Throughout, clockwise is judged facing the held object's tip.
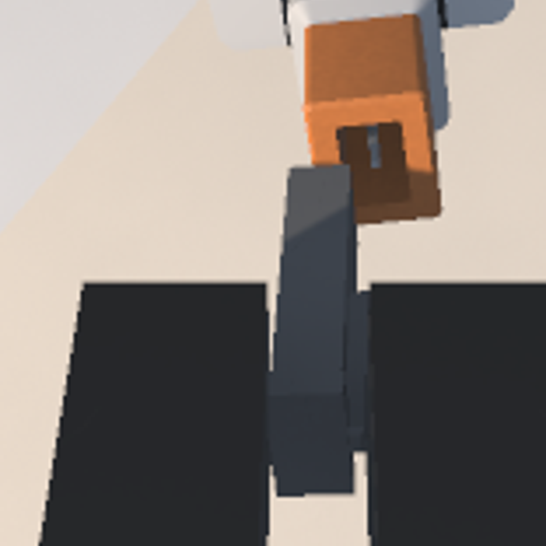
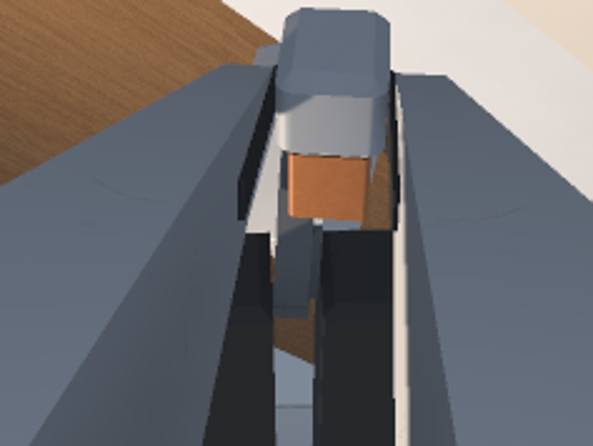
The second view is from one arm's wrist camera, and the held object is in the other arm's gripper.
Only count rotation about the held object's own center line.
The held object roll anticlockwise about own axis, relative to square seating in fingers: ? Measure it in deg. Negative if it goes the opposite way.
-5
